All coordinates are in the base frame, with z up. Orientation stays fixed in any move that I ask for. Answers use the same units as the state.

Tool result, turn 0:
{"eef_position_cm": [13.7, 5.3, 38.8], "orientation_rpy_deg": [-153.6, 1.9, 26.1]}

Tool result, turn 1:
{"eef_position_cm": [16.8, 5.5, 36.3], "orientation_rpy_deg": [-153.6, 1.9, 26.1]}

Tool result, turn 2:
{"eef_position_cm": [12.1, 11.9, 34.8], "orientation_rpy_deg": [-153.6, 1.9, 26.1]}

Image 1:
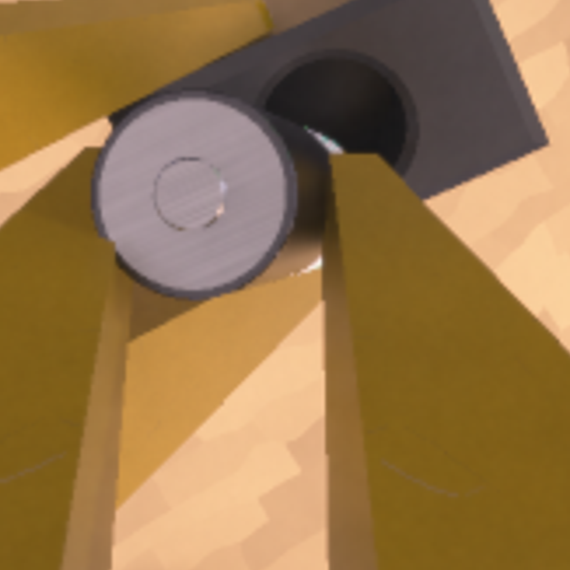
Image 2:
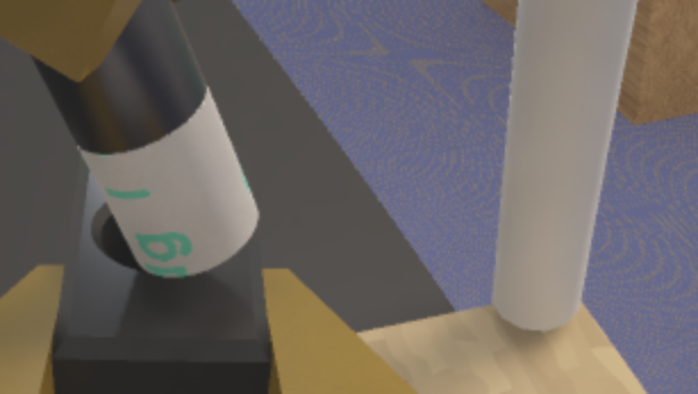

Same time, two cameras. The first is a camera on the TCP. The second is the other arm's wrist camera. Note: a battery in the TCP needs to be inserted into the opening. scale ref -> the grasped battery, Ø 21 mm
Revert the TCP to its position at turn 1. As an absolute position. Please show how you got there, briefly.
Now at [12.1, 11.9, 34.8]
Move by [4.7, -6.4, 1.5]
x: 12.1 + 4.7 = 16.8
y: 11.9 - 6.4 = 5.5
z: 34.8 + 1.5 = 36.3
So: [16.8, 5.5, 36.3]
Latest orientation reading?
[-153.6, 1.9, 26.1]
